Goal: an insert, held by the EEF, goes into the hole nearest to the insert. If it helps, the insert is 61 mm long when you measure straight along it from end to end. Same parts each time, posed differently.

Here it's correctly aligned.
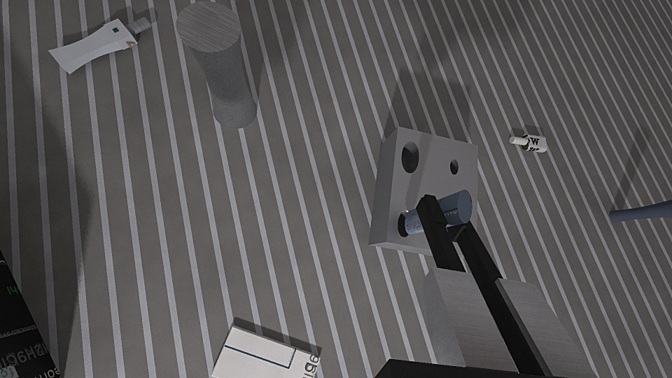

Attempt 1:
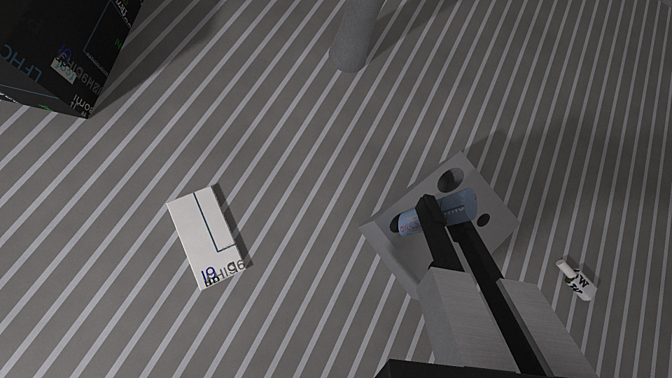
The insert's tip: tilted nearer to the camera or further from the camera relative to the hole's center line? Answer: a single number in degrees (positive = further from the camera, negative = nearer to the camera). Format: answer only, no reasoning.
-9

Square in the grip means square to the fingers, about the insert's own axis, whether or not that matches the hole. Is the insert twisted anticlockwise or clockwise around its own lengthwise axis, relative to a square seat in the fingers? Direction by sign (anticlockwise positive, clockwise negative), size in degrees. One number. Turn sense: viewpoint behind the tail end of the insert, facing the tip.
0

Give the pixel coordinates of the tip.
(403, 224)
